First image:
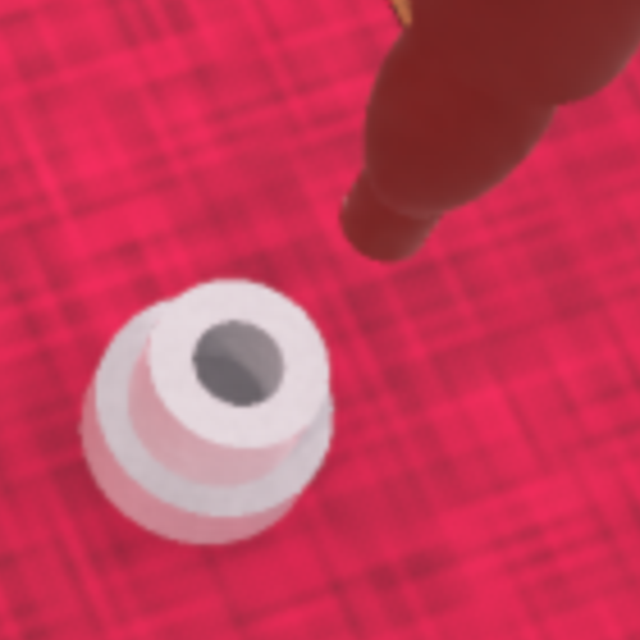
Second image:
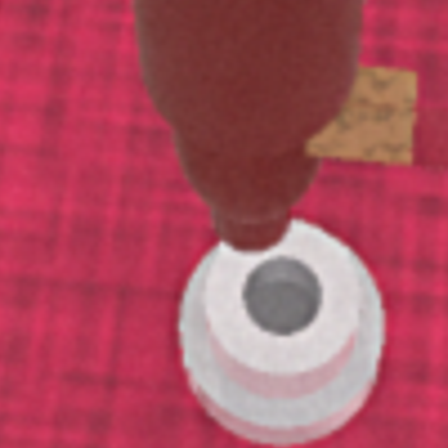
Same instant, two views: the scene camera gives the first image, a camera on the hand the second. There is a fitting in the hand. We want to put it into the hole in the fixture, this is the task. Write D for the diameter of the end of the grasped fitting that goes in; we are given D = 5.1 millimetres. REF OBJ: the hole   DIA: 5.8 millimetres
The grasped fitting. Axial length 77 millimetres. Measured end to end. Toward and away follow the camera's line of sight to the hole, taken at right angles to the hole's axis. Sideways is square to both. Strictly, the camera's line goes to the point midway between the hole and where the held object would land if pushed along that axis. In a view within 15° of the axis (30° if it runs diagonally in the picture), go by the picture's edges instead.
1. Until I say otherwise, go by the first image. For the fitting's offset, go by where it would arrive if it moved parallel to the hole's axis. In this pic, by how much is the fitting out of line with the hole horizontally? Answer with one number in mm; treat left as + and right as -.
-2.9 mm
